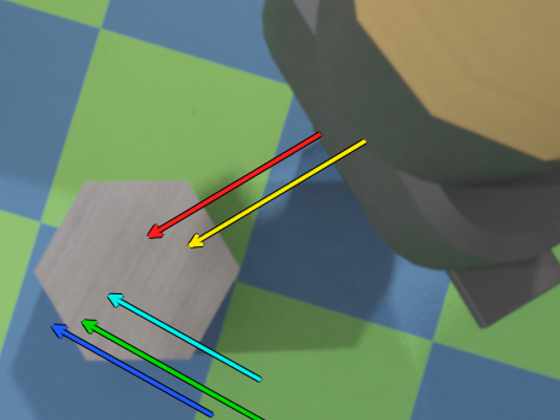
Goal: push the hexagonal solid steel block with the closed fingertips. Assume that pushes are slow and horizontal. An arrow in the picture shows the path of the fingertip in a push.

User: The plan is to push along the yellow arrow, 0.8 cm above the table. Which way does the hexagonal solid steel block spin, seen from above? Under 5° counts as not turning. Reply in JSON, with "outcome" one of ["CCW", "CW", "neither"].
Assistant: {"outcome": "neither"}
